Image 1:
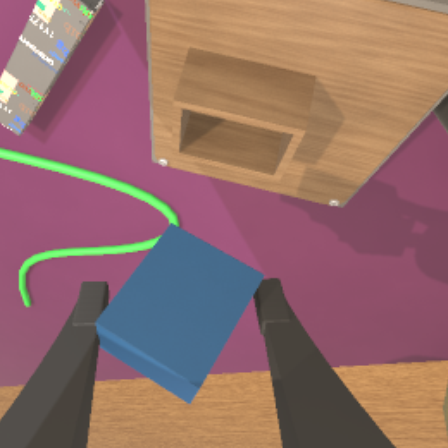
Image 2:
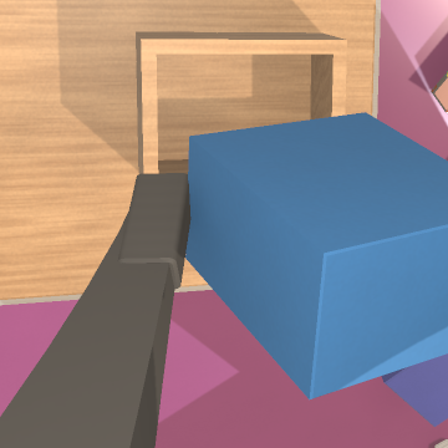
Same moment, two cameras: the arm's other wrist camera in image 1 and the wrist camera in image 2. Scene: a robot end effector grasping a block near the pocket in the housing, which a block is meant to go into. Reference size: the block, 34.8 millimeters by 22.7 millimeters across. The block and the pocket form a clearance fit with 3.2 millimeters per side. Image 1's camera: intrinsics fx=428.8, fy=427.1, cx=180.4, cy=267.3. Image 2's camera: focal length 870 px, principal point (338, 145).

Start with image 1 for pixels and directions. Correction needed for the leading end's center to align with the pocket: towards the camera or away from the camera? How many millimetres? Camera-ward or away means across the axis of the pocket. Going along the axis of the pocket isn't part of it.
away, 3.4 mm

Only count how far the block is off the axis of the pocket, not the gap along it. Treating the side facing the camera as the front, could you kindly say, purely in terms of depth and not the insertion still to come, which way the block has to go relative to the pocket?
Toward the back

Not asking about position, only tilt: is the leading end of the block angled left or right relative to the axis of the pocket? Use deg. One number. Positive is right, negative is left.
17

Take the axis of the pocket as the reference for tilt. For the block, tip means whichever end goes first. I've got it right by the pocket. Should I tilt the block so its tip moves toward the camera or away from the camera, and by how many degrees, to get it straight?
Tip toward the camera, 12°

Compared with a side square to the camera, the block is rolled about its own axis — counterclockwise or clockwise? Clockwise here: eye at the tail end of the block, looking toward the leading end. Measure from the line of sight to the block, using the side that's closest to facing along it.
counterclockwise
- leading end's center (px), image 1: (211, 264)
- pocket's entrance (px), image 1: (231, 144)
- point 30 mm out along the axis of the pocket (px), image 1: (214, 212)
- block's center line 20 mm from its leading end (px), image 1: (182, 309)
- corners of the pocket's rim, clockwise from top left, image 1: (181, 108), (293, 134), (273, 175), (178, 152)
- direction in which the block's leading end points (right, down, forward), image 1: [0.51, -0.73, 0.46]
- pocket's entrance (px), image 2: (247, 116)
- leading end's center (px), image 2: (277, 182)
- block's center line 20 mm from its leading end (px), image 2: (338, 231)
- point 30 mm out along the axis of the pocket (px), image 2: (272, 140)
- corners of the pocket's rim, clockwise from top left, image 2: (156, 54), (333, 53), (330, 173), (158, 180)
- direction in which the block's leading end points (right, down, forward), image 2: [-0.54, -0.36, 0.76]
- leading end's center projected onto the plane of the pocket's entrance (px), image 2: (233, 131)
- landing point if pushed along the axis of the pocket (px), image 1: (241, 141)

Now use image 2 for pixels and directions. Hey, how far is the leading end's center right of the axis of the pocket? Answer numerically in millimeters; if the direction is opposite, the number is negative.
-3.4
